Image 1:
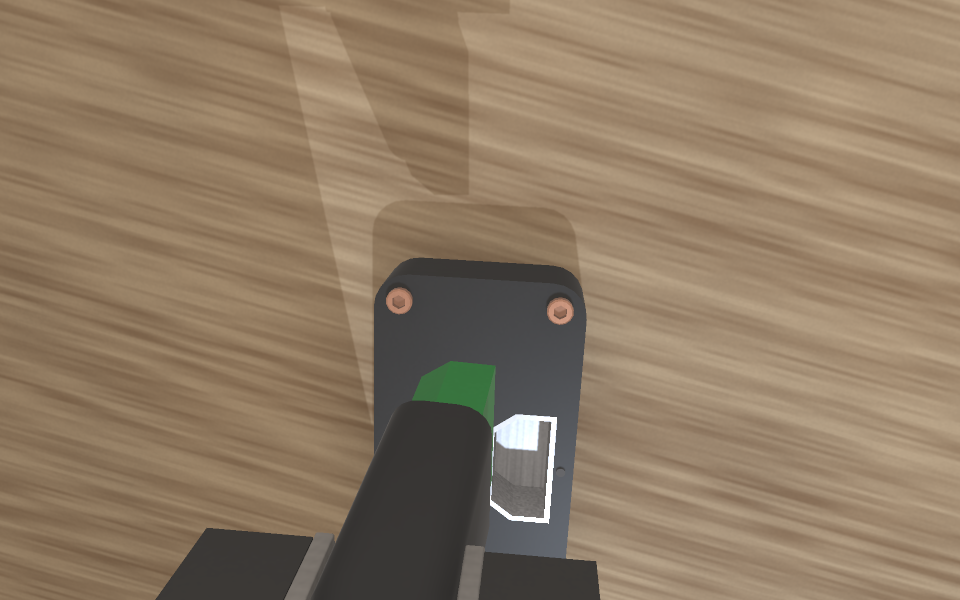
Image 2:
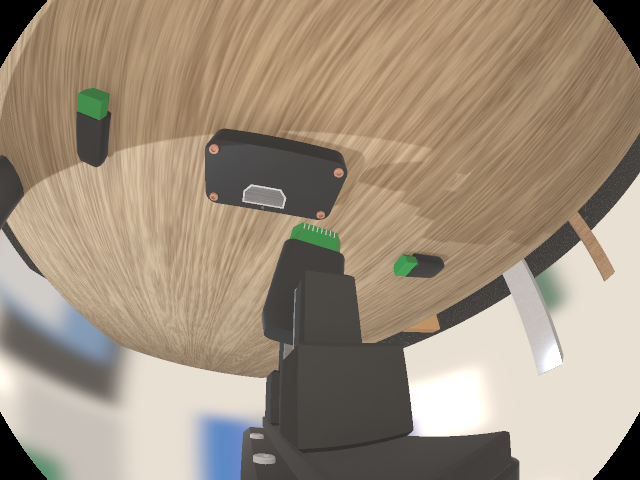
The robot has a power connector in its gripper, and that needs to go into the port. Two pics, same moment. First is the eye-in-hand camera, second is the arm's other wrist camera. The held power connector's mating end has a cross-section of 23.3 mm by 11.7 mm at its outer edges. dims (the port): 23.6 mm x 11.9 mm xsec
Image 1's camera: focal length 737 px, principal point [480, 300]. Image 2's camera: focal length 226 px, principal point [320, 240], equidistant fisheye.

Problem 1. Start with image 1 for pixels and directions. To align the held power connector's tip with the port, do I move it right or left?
Right
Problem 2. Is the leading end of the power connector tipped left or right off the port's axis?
Right
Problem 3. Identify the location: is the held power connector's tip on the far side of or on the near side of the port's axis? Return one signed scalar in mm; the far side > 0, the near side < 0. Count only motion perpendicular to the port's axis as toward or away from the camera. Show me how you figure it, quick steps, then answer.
Image 1: leading end at [458, 421], port at [520, 468]
Image 2: leading end at [316, 236], port at [264, 196]
Let g be the gap along the axis, d the offset away from image 1's camera, and s the offset to the right in image 1
s ≈ -12.6 mm
In image 1 it looks -6.8 mm out along the axis: 0.49 g + 0.87 d + 0.07 s = -6.8
In image 2 it looks 13.3 mm out along the axis: 0.64 g - 0.04 d + 0.77 s = 13.3
Solving: g = 34.3 mm, d = -26.1 mm
So: -26.1
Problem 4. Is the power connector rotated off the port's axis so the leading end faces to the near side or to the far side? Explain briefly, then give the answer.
Leading end at [458, 421]
30 mm back along its center line: [414, 564]
If it were straight, that would be at [431, 529]
The difference has a component of 40.4 px to the far side
At about 6.81 px/mm, that's 40.4 / 6.81 = 5.9 mm
Its rear end leans asin(5.9 / 30) = 11° that way, so its leading end points to the near side
So: Near side
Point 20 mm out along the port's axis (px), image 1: [516, 521]
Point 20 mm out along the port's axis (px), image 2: [259, 220]
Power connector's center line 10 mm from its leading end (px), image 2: [313, 251]
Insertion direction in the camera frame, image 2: [-0.05, -0.76, 0.65]
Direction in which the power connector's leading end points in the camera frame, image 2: [0.11, -0.67, 0.73]
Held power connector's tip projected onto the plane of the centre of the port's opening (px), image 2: [314, 191]
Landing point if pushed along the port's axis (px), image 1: [476, 347]
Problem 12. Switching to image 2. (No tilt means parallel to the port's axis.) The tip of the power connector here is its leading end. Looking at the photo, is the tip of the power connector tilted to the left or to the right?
To the right.
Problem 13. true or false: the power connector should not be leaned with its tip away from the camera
true
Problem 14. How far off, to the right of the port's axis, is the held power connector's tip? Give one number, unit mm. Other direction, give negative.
28.7
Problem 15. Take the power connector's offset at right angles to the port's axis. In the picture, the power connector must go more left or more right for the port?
More left
